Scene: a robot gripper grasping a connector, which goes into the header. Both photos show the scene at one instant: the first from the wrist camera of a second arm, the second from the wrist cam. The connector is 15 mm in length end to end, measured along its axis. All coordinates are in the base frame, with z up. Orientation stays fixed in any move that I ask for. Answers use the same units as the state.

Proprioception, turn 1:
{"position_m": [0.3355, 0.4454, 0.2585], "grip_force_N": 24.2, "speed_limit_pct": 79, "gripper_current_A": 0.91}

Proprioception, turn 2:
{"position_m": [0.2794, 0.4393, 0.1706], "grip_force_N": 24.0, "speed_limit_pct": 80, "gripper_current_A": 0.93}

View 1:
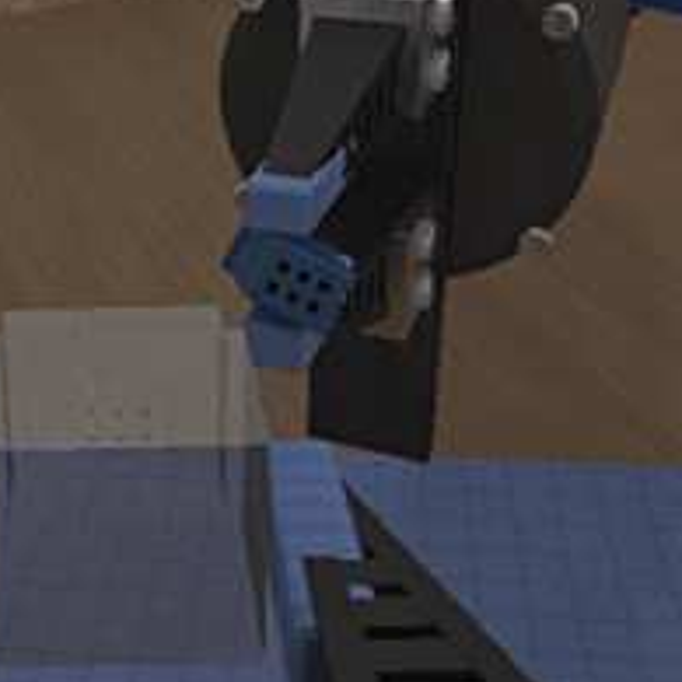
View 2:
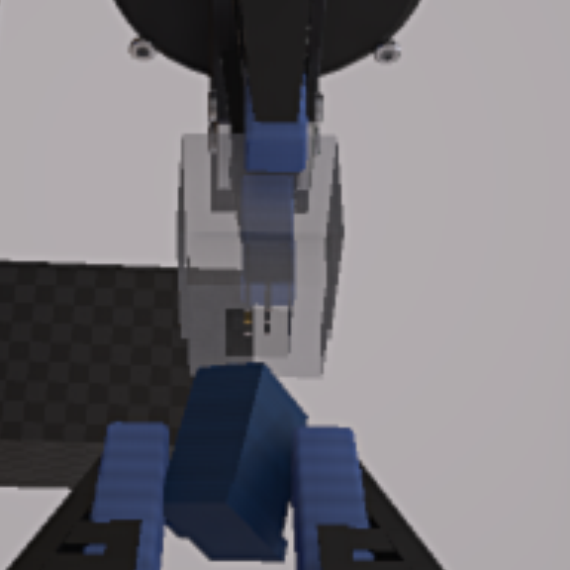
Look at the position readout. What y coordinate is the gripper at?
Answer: 0.4393 m
